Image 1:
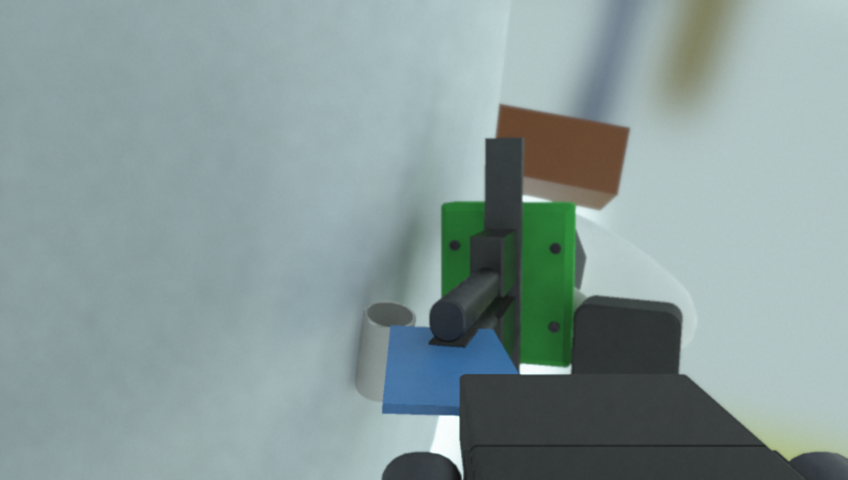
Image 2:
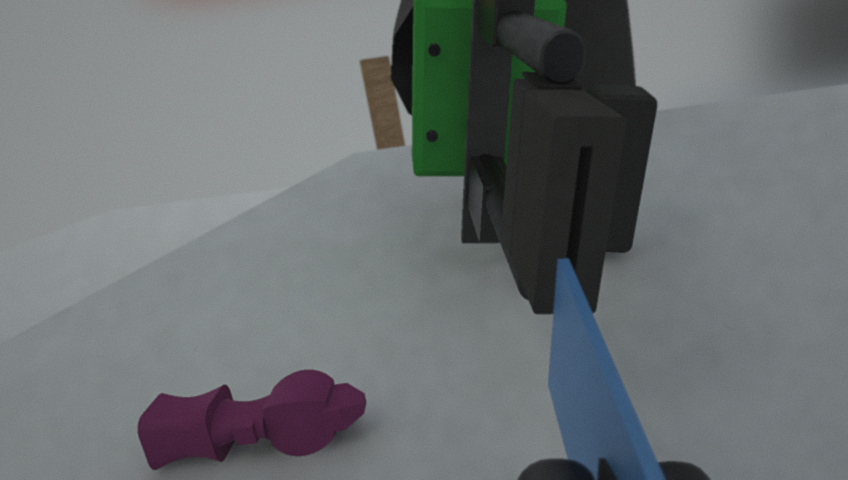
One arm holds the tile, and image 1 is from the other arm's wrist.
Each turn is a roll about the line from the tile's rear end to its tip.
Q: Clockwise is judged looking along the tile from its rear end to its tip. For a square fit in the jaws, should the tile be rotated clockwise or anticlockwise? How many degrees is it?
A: 3° clockwise
